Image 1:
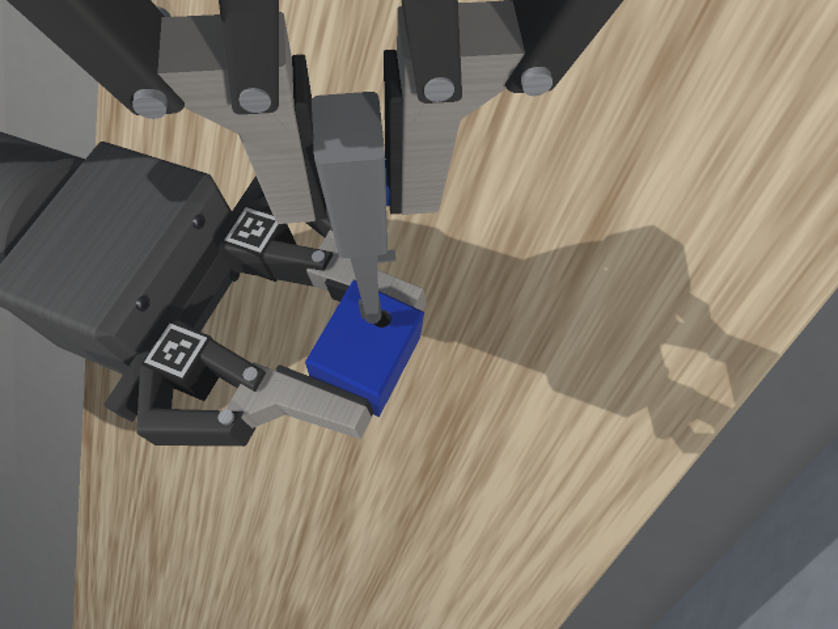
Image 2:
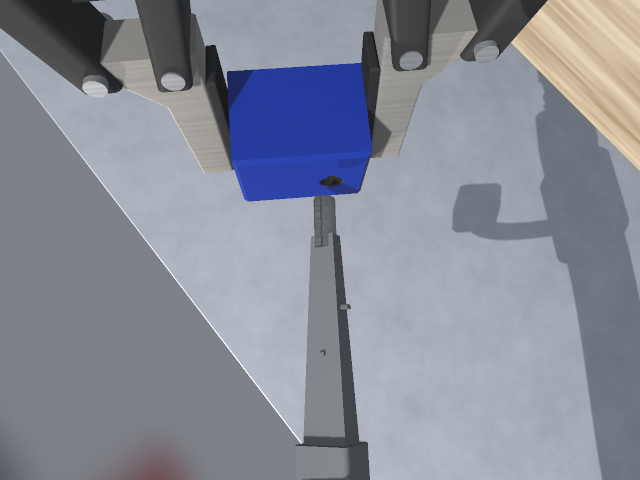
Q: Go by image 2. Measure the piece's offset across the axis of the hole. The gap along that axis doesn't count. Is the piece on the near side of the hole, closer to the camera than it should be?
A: Yes

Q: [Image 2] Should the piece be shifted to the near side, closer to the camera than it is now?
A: No

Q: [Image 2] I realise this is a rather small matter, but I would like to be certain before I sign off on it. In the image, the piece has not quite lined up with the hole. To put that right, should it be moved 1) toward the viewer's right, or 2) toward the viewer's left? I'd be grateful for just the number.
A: 1

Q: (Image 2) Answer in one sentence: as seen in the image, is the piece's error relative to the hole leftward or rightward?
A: Its error is leftward.

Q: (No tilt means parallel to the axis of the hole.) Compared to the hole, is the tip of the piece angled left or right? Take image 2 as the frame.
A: Right.

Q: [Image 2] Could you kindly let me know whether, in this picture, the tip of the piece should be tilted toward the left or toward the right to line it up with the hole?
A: The tip should be tilted toward the left.

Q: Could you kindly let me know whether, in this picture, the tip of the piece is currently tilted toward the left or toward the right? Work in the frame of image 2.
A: The tip is tilted toward the right.

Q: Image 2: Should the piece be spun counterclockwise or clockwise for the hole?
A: Clockwise

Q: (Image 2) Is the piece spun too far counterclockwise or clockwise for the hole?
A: Counterclockwise

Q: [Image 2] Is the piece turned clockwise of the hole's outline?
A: No.
